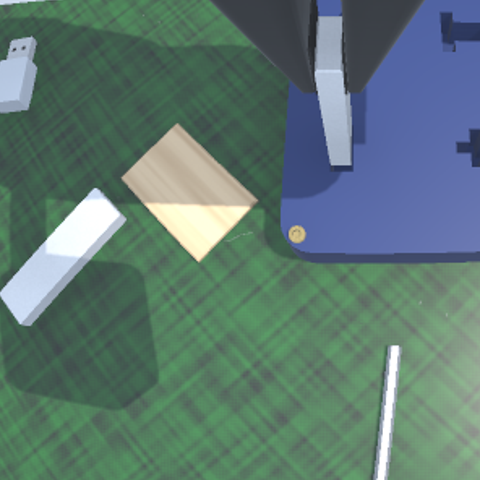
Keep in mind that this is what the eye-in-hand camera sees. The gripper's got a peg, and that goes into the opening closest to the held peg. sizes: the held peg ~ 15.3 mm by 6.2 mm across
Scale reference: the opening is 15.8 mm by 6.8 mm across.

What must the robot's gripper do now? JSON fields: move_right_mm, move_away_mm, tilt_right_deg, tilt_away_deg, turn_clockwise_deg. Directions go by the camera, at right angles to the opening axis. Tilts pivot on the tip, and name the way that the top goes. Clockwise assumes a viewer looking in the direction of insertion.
{"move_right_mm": 0.0, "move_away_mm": 0.0, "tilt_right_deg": 0, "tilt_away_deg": 0, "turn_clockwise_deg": 0}
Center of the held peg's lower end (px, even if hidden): (341, 143)
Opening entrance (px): (342, 147)
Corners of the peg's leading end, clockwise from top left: (333, 122), (350, 122), (349, 164), (332, 164)
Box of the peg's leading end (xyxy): [332, 122, 350, 164]
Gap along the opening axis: 3.7 mm
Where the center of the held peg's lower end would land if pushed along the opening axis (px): (342, 147)
